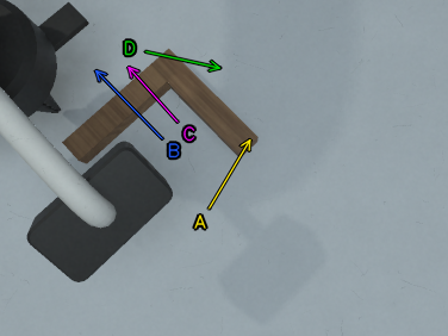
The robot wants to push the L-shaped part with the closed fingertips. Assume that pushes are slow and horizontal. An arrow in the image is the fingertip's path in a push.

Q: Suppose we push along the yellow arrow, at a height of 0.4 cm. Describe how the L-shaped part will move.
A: It slides, and turns counterclockwise by about 15° (seen from above).

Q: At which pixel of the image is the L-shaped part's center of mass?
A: [164, 108]

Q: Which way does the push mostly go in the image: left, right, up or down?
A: up

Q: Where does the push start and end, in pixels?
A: From [209, 208] to [249, 140]
